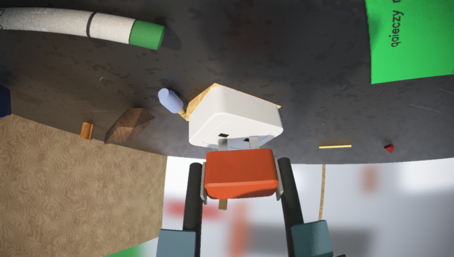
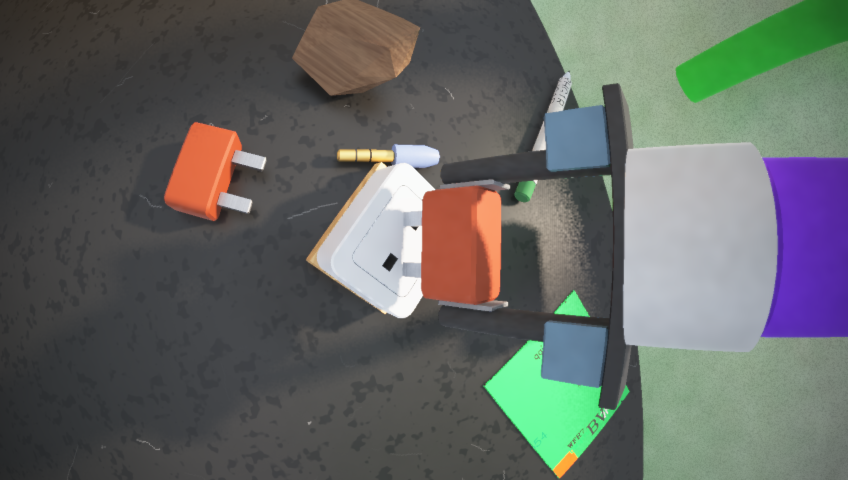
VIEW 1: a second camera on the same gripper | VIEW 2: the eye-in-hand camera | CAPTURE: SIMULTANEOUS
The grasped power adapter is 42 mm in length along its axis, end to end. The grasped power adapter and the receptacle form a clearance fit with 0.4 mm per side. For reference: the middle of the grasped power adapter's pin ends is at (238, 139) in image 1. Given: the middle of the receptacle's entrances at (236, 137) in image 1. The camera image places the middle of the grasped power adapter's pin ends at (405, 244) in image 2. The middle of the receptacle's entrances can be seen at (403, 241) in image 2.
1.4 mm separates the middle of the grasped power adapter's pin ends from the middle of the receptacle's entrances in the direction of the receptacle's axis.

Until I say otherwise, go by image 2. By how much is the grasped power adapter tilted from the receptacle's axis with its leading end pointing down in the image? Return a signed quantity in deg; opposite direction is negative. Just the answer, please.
5
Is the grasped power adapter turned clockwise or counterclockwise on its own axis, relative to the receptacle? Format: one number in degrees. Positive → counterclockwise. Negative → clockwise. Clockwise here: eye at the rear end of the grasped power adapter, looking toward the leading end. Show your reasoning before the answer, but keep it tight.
Across its leading end, its midline runs from (404, 276) to (405, 212)
Matched to the receptacle, that would run from (392, 271) to (417, 218)
So it's rolled about 34° counterclockwise
Final answer: 34
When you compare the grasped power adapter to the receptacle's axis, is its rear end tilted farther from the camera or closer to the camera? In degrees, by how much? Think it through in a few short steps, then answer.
If it were straight, the grasped power adapter would be seen about 31° from end-on
It's seen about 47° from end-on
Its rear end leans 47 - 31 = 16° farther from the camera, so its leading end points closer to the camera
Final answer: farther, 16°
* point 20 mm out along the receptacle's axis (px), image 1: (239, 164)
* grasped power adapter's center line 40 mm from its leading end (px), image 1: (241, 189)
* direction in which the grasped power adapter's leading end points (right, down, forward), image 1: [0.00, -0.71, 0.71]
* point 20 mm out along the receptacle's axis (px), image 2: (429, 244)
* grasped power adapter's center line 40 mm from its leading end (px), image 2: (484, 245)
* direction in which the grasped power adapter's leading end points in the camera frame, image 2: [-0.75, 0.00, 0.66]
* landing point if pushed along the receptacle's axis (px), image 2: (403, 243)
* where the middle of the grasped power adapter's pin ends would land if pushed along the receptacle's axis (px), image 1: (237, 137)
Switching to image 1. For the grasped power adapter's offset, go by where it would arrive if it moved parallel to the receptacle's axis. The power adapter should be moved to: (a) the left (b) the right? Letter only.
a
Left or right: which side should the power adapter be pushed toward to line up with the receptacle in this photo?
left
